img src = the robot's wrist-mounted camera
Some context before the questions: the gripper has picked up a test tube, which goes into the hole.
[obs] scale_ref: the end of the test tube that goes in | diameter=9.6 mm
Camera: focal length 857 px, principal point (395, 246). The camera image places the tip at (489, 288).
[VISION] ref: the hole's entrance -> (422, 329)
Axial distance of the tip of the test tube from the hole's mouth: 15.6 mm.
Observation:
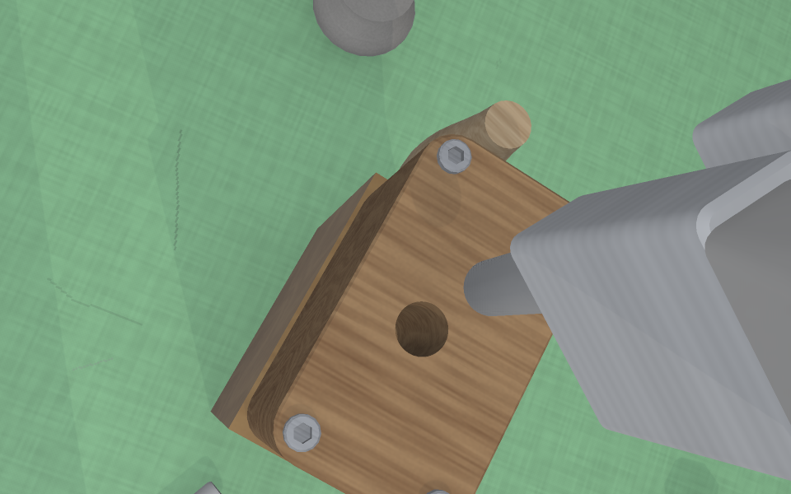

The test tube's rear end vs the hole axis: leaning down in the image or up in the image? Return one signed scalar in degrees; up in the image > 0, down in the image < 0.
-1

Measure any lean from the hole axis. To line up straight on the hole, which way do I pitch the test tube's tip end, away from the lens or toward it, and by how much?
Toward the lens, 6°

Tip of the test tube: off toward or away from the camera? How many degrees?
Away, 6°

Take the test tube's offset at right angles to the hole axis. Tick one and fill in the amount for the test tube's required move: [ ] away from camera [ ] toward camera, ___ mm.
Toward camera, 8.6 mm

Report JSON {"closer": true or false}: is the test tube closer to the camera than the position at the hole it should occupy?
{"closer": false}
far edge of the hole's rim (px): (447, 323)
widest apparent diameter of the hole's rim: 56 px
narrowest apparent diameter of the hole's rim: 53 px
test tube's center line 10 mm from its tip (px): (506, 285)
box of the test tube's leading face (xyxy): [465, 263, 513, 313]
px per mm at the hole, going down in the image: 5.5
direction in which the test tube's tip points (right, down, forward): [-0.16, 0.09, 0.98]
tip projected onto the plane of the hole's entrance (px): (459, 295)
